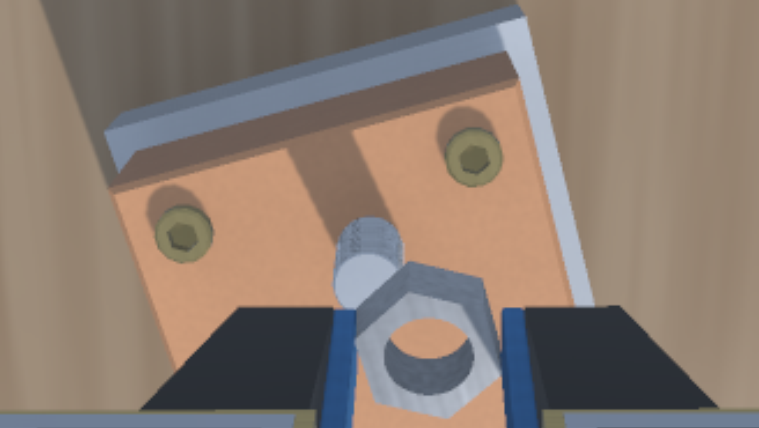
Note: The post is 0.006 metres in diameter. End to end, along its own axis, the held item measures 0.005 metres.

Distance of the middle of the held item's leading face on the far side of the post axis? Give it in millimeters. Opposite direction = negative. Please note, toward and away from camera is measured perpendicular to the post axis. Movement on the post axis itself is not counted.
-0.5
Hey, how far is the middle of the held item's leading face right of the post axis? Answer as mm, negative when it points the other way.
+4.8
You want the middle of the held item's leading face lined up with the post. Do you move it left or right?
left
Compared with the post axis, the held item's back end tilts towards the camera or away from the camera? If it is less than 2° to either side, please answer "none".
away
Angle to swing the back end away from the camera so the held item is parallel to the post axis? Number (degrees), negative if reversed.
-9
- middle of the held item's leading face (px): (428, 321)
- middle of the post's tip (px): (368, 285)
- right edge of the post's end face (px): (403, 285)
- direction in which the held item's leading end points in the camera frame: [0.00, -0.49, 0.87]
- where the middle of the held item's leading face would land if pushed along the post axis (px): (426, 280)
